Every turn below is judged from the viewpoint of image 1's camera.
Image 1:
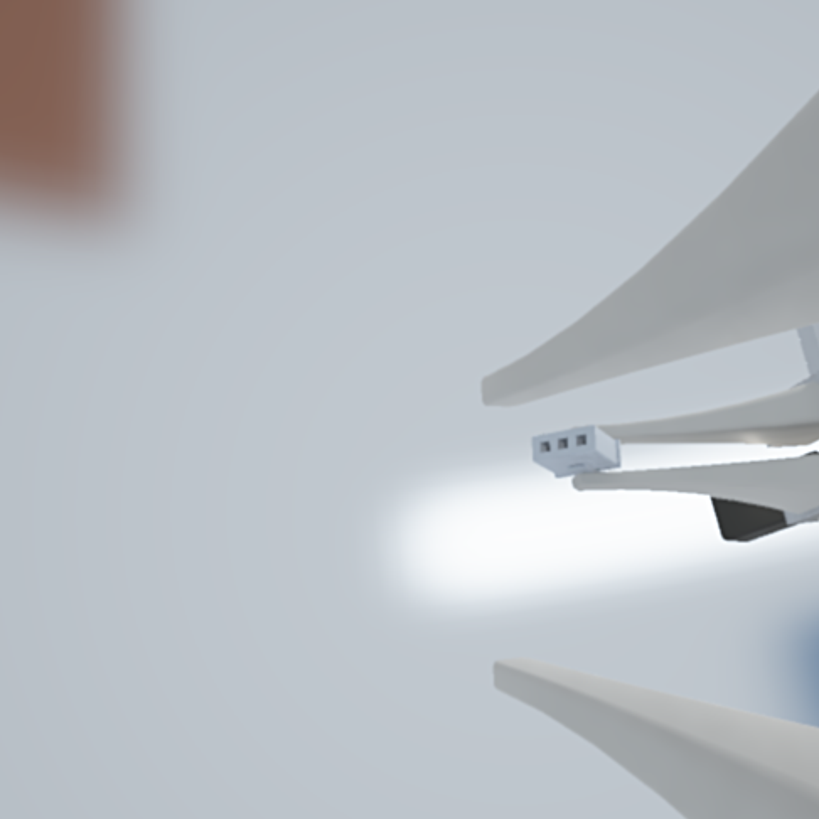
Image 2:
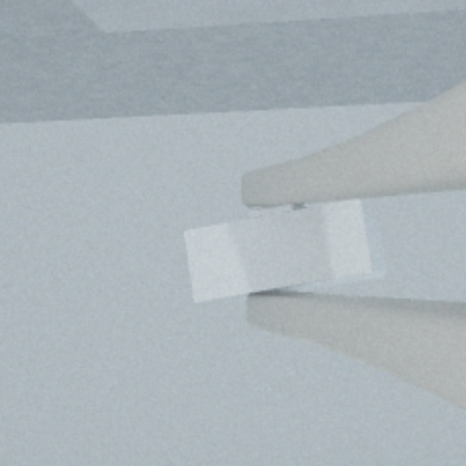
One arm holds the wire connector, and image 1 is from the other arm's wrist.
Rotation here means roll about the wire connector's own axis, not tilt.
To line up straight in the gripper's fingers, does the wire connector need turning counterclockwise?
yes
